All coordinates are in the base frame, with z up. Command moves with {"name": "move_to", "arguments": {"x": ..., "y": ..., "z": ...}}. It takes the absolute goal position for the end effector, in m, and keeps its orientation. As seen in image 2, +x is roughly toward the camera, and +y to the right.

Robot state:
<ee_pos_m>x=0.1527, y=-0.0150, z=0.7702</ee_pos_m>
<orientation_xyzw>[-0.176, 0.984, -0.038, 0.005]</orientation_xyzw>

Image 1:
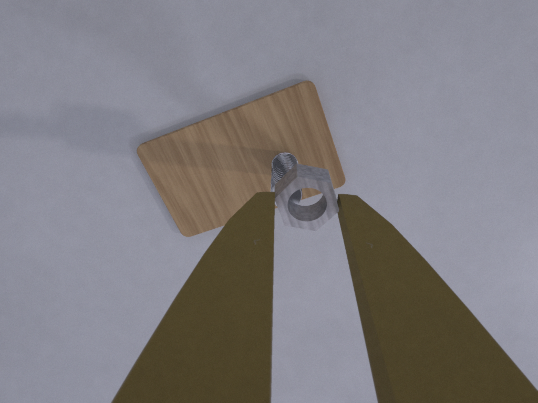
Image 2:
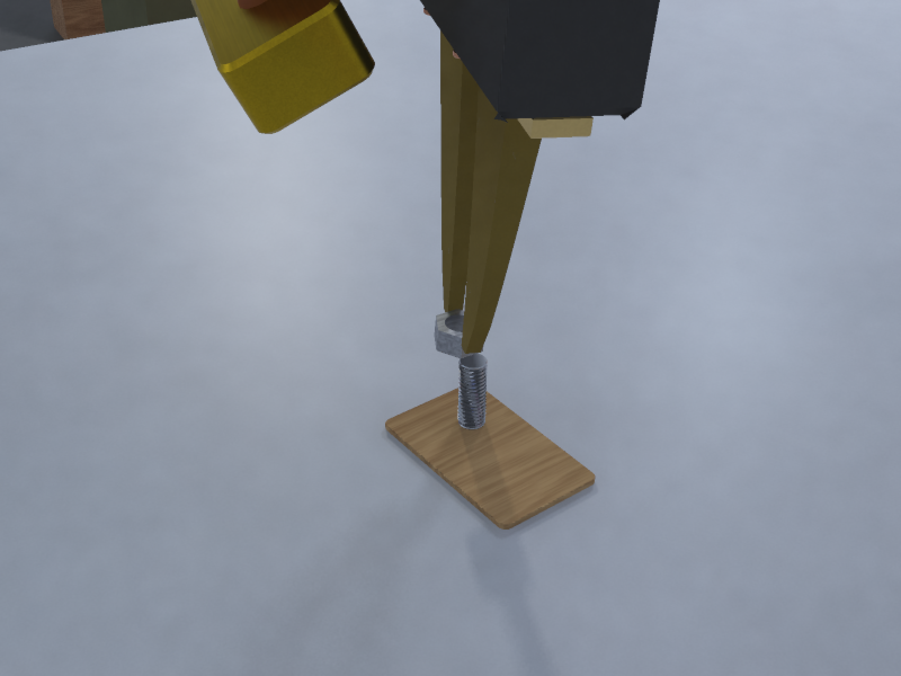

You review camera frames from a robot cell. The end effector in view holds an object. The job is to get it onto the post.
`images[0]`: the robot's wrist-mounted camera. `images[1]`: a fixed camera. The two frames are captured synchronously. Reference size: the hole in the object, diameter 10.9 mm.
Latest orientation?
[-0.176, 0.984, -0.038, 0.005]

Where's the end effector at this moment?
x=0.1527, y=-0.0150, z=0.7702
